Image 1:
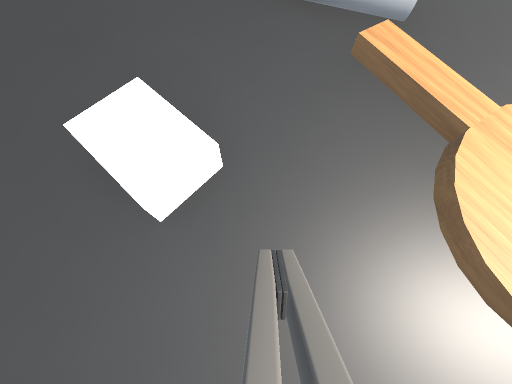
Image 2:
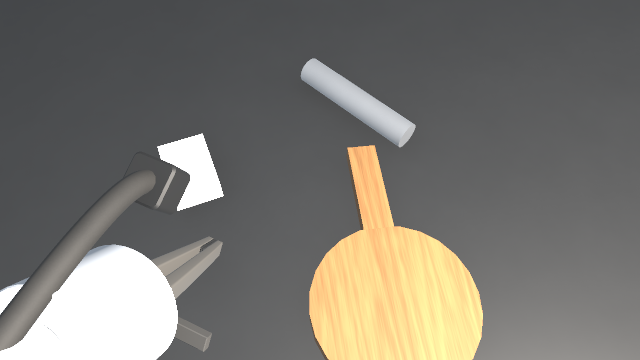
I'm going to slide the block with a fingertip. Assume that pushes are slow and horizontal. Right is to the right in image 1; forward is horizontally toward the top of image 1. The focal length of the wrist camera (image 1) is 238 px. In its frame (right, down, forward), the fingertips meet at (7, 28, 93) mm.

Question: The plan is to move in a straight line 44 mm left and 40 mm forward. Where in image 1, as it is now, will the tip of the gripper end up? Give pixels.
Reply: (176, 169)

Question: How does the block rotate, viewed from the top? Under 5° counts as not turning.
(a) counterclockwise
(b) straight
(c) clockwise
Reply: b

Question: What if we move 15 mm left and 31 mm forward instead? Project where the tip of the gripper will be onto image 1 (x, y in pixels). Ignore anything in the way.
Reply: (238, 189)
